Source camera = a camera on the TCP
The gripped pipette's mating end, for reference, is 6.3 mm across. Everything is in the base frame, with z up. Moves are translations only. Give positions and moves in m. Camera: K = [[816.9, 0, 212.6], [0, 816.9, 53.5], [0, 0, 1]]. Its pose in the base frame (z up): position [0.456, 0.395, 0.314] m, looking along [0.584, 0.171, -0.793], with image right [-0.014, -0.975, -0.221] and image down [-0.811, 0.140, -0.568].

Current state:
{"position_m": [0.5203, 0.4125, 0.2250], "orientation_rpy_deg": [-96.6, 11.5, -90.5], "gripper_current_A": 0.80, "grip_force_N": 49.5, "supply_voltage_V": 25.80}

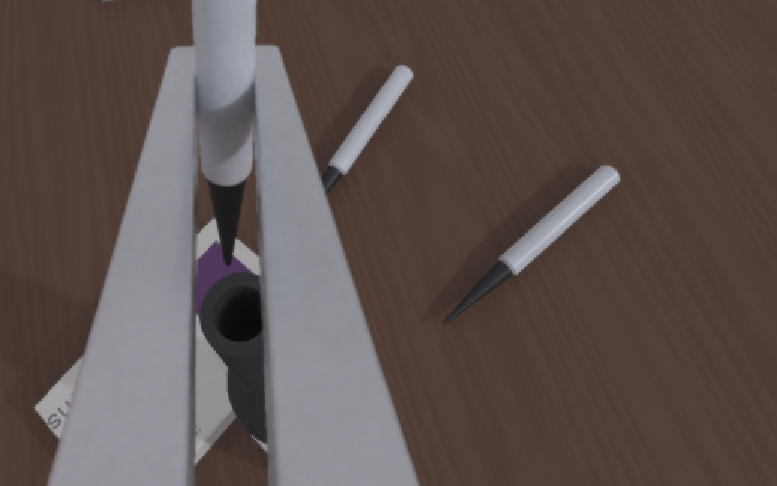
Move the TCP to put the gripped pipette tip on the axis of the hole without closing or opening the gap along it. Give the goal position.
[0.5200, 0.4155, 0.2250]
